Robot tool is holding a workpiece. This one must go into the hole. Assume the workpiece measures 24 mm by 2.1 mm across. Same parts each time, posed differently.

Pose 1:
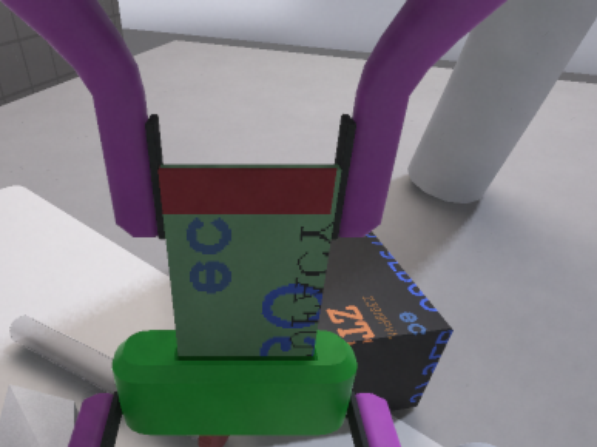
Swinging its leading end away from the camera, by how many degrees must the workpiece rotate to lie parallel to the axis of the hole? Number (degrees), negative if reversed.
0.0
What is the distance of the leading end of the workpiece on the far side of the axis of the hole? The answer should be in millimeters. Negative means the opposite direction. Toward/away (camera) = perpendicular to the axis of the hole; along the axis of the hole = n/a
0.0

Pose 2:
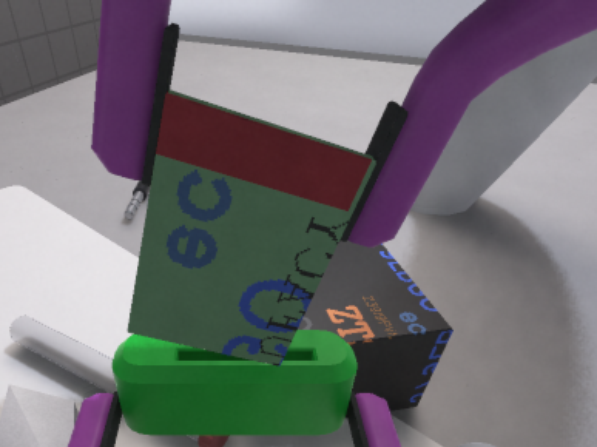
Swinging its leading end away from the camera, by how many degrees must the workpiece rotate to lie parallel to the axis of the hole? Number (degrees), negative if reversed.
-0.4
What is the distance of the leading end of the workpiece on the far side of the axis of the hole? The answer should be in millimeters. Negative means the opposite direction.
-7.8

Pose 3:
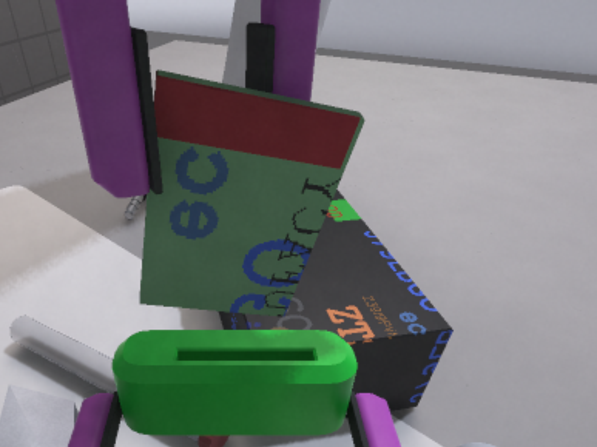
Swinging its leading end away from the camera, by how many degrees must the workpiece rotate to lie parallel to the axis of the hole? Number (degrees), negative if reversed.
-8.2
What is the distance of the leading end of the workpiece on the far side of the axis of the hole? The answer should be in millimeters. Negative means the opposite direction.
-0.2

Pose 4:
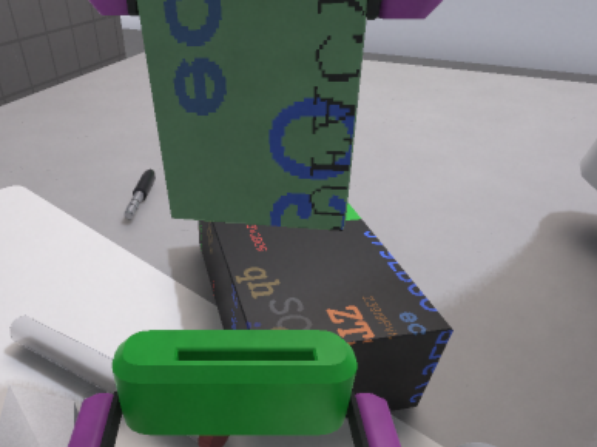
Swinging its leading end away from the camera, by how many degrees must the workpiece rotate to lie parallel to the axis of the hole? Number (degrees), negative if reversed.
0.4
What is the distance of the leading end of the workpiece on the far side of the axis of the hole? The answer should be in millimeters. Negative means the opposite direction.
-3.1

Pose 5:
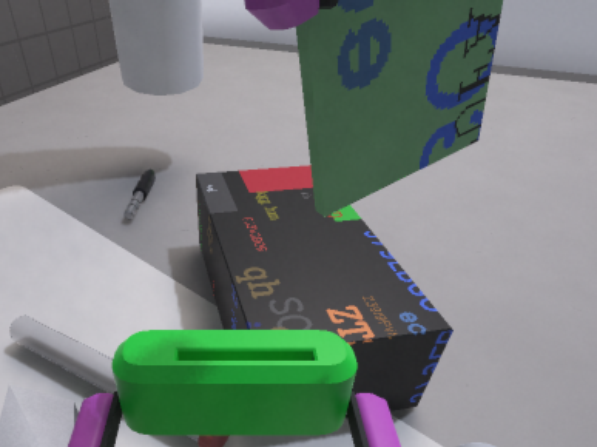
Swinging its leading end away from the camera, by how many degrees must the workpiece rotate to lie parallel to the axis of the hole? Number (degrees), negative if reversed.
-11.2
